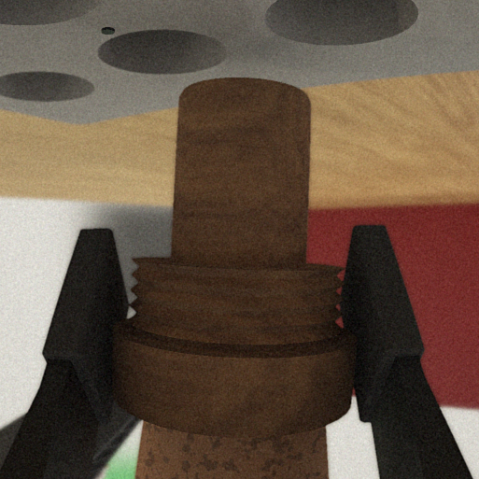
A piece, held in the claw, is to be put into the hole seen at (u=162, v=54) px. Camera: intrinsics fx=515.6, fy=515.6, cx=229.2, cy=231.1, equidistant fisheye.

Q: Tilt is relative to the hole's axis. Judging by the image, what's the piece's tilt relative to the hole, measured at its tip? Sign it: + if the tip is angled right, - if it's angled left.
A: 3°

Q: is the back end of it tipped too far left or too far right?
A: left

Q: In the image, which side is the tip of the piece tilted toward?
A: Right

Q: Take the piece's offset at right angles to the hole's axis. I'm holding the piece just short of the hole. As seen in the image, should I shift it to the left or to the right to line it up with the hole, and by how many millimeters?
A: To the left, 13 mm

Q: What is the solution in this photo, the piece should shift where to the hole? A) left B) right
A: A

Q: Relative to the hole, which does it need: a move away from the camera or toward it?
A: away
